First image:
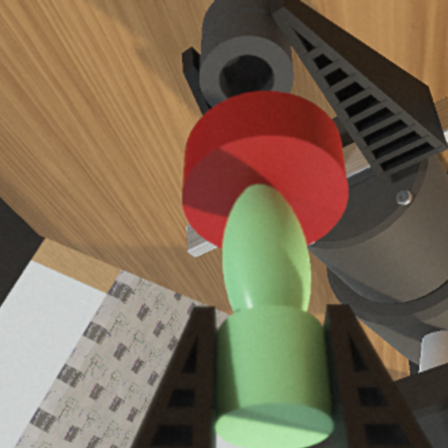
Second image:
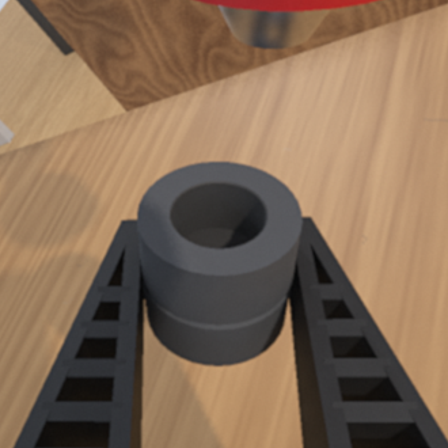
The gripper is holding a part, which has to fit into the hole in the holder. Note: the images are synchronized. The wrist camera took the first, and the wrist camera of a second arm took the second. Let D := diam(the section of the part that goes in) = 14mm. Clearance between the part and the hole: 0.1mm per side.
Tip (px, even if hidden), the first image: [261, 127]
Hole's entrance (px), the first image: [246, 80]
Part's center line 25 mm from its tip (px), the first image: [264, 208]
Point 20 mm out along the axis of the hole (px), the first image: [247, 130]
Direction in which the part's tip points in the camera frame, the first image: [0.02, -0.83, 0.55]
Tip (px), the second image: [271, 29]
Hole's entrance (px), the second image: [218, 213]
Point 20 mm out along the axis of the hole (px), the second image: [222, 97]
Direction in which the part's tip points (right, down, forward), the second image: [0.05, 0.69, 0.72]
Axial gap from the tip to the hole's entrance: 27.0 mm
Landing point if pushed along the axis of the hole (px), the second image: [256, 195]
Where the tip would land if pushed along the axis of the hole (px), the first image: [258, 57]

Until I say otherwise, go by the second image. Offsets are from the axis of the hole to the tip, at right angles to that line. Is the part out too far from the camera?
Yes

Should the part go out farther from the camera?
No
